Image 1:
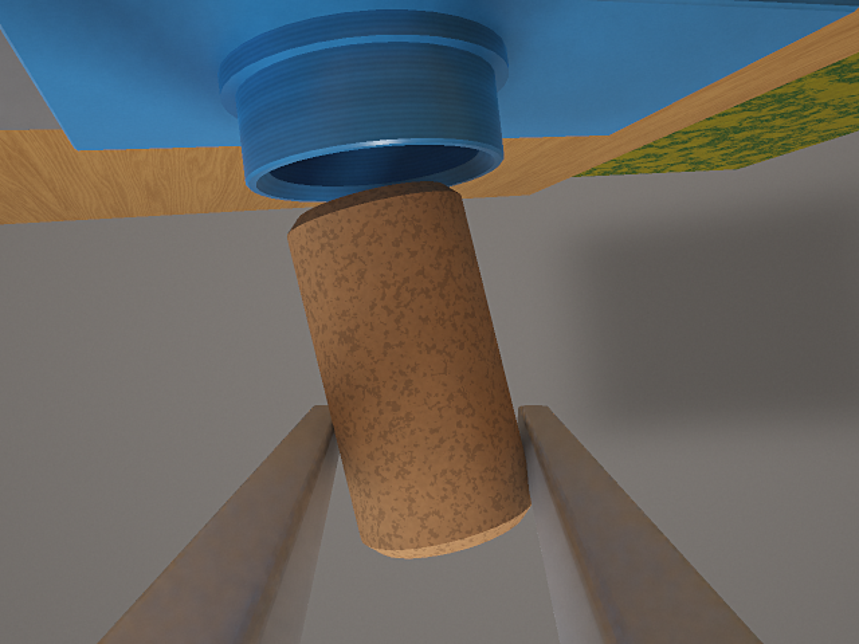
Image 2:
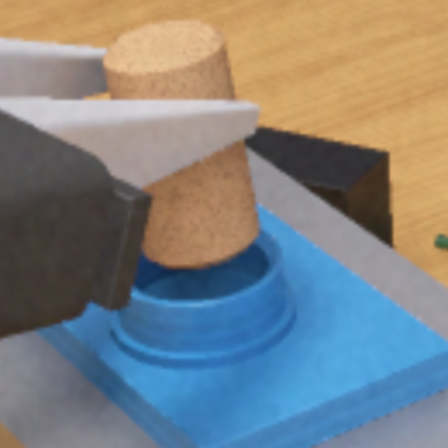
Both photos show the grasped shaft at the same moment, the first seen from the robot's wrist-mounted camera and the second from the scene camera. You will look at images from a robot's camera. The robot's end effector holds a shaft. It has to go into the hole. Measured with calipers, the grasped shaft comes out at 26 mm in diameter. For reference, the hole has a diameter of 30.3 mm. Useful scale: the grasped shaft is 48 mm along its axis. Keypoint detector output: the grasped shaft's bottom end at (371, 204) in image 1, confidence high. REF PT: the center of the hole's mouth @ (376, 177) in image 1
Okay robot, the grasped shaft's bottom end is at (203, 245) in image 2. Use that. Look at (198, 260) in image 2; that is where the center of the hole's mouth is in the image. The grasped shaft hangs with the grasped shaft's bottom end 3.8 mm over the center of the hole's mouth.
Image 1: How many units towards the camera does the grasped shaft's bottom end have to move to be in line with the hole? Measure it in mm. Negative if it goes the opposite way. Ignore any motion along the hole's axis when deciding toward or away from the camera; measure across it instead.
0.7

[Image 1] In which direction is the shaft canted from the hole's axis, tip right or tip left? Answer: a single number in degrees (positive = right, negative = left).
-7.2

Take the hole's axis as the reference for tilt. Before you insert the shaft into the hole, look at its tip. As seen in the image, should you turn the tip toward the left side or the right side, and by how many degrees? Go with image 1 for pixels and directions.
The right side, 7.2 degrees

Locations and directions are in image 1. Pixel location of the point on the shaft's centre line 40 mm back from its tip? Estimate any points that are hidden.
(437, 470)

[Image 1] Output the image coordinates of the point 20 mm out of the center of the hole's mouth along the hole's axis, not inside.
(392, 314)

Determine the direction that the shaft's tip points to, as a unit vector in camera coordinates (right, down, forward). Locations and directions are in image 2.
[0.14, 0.93, 0.35]

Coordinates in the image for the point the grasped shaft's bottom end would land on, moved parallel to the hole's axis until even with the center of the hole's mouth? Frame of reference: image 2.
(204, 260)

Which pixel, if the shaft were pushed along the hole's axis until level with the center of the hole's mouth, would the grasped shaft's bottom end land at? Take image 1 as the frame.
(368, 178)
